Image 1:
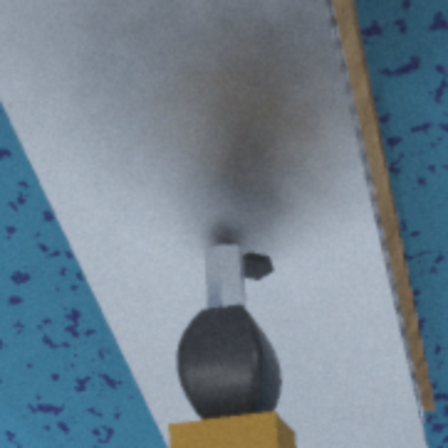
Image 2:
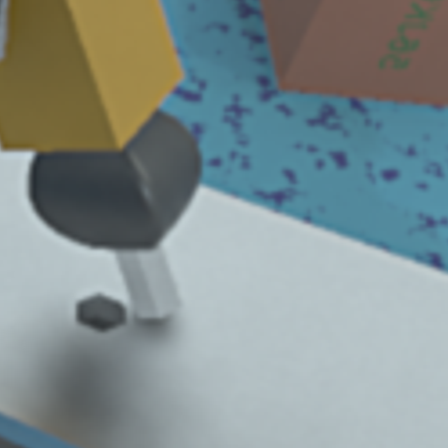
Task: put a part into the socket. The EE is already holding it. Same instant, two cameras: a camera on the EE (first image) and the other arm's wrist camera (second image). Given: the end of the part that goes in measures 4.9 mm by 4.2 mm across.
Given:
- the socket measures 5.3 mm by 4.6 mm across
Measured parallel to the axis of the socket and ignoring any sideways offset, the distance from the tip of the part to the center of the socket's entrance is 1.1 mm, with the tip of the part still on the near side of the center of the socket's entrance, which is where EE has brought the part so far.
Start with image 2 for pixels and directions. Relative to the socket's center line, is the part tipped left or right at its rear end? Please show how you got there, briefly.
Tip at (159, 305)
30 mm back along its center line: (59, 25)
If it were straight, that would be at (198, 44)
The difference has a component of 141.7 px left
At about 12.35 px/mm, that's 141.7 / 12.35 = 11.5 mm
Its rear end leans asin(11.5 / 30) = 23° that way, so its tip points right
Answer: left

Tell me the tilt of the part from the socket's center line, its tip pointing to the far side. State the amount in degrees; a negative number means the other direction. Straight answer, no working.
-10

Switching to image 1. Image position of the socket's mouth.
(253, 266)

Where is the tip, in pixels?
(223, 251)

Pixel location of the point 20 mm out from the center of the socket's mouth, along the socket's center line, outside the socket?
(250, 400)

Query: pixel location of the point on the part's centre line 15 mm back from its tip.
(231, 374)

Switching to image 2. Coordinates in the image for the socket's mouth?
(100, 312)

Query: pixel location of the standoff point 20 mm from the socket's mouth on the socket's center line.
(119, 150)

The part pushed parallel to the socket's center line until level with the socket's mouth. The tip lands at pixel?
(158, 313)

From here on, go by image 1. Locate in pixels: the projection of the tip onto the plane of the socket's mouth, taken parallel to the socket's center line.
(224, 244)
